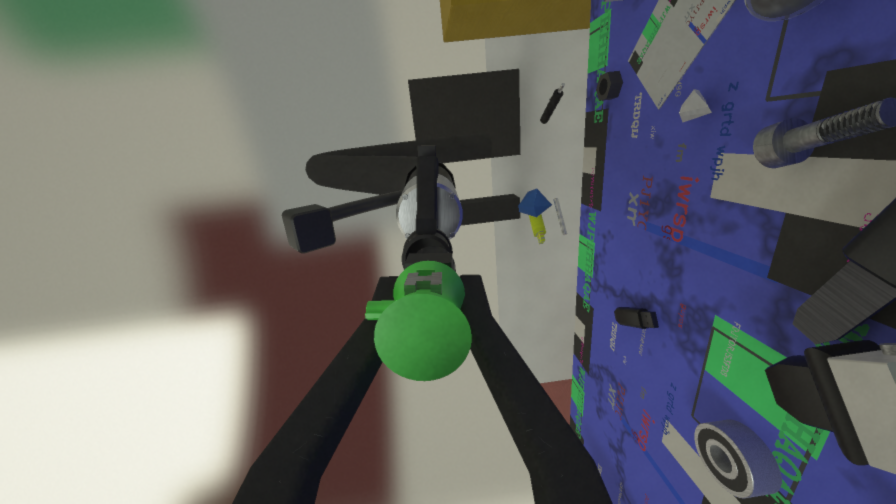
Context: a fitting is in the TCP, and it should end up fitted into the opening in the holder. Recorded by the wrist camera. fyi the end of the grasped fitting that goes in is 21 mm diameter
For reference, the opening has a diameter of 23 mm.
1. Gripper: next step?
Swing the fitting's tail end 2 degrees to the right and 5 degrees toward the top of the picture, pivoting on its leading end. Move the fitting 3.4 mm to the left. Then push it straight in.

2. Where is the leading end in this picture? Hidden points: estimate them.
(433, 267)

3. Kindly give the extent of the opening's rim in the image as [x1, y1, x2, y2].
[405, 238, 448, 280]

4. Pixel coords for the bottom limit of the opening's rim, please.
(427, 280)

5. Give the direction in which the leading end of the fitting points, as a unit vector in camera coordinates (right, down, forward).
[0.00, -0.25, 0.97]

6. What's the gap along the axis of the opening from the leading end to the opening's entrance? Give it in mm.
Can't tell exactly from nearly end-on: about 16 to 33 mm. A side view would help.

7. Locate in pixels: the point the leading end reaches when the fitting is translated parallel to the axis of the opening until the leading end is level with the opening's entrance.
(433, 259)

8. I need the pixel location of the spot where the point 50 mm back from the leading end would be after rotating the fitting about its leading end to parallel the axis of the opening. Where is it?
(432, 301)
